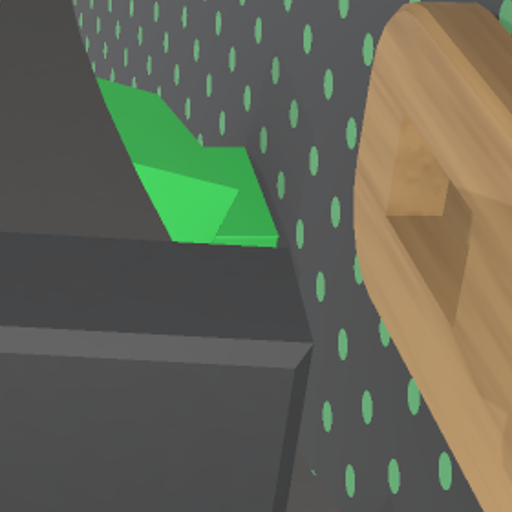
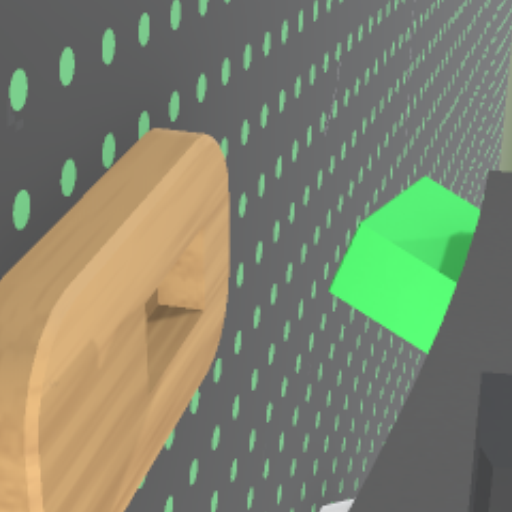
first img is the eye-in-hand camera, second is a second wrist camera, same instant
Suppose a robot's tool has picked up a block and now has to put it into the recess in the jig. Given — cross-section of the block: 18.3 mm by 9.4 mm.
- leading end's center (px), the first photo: (176, 183)
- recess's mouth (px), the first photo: (427, 215)
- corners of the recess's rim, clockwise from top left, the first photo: (403, 111), (475, 216), (453, 329), (385, 215)
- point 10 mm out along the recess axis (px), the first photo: (314, 215)
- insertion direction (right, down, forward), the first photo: [0.99, 0.01, 0.13]
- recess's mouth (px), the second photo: (177, 307)
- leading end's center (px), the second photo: (377, 230)
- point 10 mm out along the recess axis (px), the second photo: (269, 318)
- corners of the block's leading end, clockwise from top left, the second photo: (359, 222), (424, 175), (393, 238), (327, 290)
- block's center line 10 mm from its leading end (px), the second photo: (450, 276)
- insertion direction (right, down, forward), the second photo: [-0.99, -0.12, 0.04]
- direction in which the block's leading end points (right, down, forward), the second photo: [-0.84, -0.53, 0.09]
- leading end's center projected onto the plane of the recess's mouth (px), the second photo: (217, 210)
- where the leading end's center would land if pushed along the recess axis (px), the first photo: (370, 184)

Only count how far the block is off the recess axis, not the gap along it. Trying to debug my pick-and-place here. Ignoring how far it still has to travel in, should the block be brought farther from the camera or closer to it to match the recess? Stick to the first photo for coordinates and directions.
Closer

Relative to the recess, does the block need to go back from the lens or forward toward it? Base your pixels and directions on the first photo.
Forward toward the lens, 16 mm.

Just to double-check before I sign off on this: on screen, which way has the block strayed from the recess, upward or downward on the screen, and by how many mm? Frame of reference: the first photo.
Upward, 3 mm

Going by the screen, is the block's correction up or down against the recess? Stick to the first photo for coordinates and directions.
The correction is down on the screen.

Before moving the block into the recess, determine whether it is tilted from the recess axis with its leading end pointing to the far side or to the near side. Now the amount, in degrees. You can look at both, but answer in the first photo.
22° to the far side

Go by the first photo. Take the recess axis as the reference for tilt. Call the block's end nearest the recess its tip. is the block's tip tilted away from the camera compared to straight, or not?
yes

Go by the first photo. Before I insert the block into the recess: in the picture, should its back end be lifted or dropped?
Dropped

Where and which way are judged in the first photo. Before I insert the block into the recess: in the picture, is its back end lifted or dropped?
Lifted

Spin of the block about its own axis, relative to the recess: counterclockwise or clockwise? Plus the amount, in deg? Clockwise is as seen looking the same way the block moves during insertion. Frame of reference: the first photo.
1° clockwise

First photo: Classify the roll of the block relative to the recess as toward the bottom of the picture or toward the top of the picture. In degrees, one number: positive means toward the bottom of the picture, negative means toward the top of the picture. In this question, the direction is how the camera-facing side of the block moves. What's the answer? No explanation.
1

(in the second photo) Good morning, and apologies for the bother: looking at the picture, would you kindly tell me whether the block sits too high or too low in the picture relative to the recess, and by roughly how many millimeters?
Too high, by 11 mm

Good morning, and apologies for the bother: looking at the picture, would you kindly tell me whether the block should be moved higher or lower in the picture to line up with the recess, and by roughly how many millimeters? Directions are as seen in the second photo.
Lower, by 11 mm

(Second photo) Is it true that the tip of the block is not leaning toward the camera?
Yes

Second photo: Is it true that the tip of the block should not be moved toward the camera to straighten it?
No
